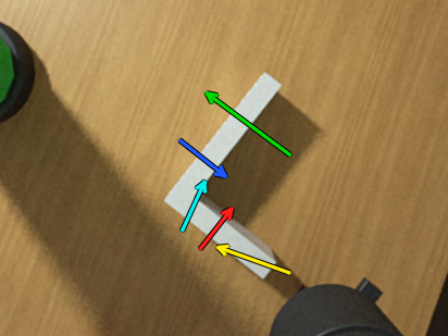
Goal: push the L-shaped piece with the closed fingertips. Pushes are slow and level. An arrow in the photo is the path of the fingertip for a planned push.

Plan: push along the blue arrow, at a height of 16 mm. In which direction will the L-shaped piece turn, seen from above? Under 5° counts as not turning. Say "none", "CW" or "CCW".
none
